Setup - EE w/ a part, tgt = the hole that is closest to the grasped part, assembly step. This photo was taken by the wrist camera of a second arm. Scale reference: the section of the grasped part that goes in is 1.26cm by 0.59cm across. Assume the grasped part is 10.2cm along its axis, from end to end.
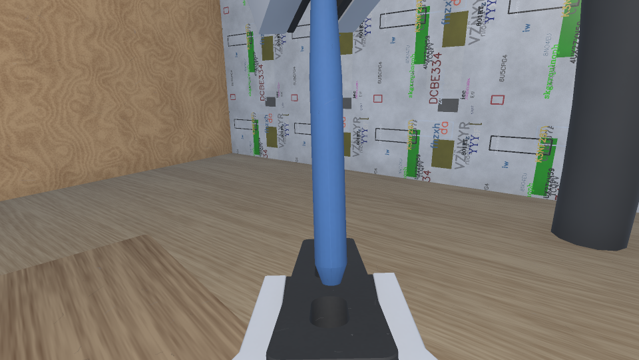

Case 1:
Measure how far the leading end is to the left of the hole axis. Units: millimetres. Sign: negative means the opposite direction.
-1

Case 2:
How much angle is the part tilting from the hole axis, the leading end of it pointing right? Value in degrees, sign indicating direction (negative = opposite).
0

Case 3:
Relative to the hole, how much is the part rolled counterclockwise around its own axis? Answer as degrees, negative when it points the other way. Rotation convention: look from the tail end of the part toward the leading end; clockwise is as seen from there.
0

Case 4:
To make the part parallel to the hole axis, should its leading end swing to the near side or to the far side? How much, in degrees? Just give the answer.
0 degrees

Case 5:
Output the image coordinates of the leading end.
[331, 278]

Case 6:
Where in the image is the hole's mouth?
[329, 310]

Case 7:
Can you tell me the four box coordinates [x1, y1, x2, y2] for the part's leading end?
[322, 272, 340, 285]

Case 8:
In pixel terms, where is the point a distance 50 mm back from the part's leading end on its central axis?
[323, 17]

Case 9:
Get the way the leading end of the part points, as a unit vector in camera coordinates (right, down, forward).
[0.03, 1.00, 0.03]

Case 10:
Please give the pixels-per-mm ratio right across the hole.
5.1

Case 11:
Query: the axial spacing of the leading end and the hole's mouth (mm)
6 mm

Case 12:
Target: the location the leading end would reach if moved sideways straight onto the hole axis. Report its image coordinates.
[328, 278]

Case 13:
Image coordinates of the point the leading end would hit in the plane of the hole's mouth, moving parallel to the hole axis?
[332, 310]
